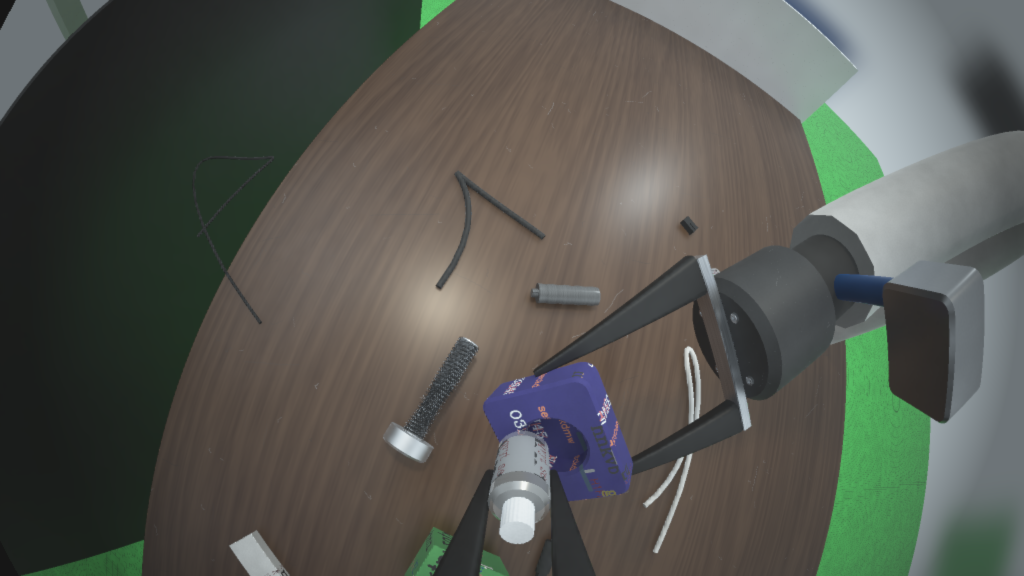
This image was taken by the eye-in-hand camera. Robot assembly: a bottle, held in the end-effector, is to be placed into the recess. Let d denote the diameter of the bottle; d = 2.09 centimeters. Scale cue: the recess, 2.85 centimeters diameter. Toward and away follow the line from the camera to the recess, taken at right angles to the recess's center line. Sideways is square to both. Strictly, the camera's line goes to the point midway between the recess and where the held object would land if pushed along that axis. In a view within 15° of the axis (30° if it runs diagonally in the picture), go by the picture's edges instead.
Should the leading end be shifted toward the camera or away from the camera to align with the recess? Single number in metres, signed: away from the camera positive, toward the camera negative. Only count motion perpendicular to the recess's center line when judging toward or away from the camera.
-0.0049
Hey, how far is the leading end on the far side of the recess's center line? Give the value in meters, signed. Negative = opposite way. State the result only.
+0.0049
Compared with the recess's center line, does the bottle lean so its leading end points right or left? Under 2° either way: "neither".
left
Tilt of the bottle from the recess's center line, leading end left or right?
left
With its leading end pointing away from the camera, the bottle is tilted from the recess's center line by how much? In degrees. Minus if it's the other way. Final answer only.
+12.0
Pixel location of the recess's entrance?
[552, 448]
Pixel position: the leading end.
[523, 449]
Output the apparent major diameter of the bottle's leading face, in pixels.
40 px
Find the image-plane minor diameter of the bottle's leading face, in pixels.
33 px
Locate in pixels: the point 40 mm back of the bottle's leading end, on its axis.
[518, 512]
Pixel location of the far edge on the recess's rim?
[540, 469]
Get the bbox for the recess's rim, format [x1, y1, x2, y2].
[520, 420, 586, 474]
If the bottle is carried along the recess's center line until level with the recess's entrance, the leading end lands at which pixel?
[526, 444]
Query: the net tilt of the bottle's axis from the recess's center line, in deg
18.6°
